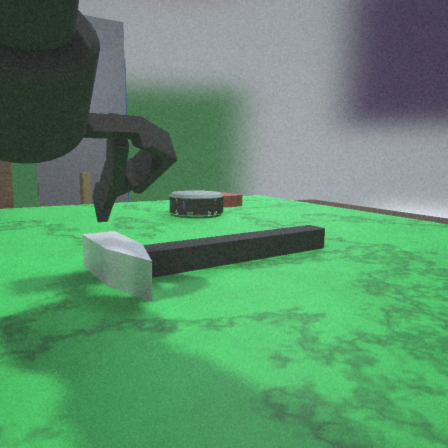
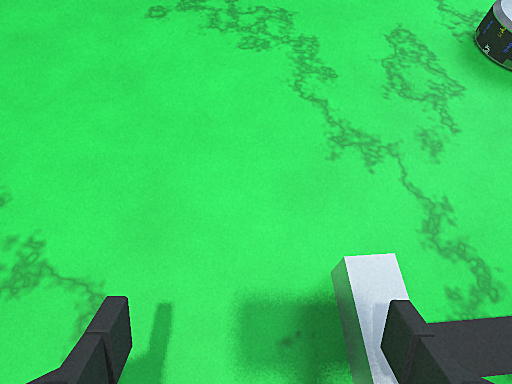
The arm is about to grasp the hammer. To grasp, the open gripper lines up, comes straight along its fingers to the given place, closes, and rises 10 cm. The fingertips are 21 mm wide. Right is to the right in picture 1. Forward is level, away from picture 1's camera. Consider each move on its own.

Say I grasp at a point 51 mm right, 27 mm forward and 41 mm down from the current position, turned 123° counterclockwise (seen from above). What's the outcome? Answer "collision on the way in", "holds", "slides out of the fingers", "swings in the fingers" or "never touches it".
holds

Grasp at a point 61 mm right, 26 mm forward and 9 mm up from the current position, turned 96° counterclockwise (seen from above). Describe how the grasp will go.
The fingers miss it, and close on air.

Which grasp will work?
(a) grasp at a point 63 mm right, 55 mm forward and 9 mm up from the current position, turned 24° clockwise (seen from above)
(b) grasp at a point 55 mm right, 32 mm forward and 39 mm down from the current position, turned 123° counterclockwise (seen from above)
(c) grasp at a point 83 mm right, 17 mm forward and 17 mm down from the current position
(b)

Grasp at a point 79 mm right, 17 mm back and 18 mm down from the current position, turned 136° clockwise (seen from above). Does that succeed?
No.

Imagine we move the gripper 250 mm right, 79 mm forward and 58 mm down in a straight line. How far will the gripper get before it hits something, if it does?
About 106 mm

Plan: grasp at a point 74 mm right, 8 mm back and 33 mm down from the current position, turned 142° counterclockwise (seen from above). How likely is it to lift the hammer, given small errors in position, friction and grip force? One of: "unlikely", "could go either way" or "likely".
could go either way

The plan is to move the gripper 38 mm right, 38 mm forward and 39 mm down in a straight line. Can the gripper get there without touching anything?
No.

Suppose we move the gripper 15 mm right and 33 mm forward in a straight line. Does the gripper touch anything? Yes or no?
No

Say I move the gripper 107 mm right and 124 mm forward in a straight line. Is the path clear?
Yes

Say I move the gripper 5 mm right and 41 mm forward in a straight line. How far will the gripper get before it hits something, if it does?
All the way
